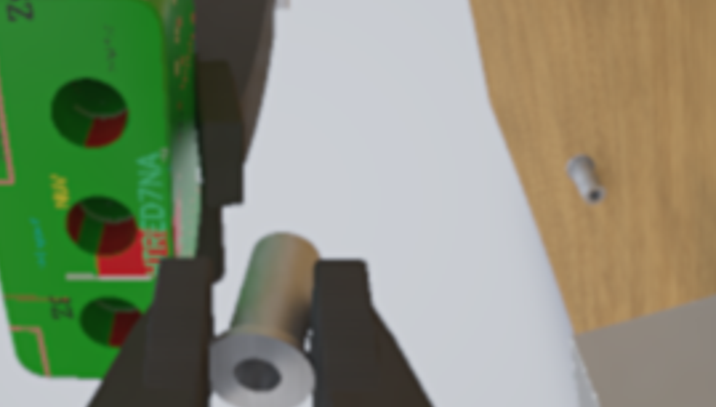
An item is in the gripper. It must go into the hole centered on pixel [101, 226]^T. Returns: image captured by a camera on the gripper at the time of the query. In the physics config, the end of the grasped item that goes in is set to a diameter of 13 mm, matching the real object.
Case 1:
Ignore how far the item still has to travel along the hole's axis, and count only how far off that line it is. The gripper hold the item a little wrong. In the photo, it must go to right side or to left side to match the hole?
Left side
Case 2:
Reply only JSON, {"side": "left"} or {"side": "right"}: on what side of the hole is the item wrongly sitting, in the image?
{"side": "right"}
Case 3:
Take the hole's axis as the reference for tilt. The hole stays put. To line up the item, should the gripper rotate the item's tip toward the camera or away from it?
Rotate the tip 2° away from the camera.
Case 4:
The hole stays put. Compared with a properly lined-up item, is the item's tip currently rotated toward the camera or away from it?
The tip is rotated 2° toward the camera.
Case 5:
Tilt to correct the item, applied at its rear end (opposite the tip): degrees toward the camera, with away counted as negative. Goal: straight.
2°
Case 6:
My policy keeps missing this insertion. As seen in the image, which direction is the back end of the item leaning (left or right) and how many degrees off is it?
Left, 10 degrees
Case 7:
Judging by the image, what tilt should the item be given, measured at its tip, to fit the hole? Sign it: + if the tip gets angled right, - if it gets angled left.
-10°
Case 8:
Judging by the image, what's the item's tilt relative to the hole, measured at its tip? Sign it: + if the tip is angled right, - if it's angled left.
10°
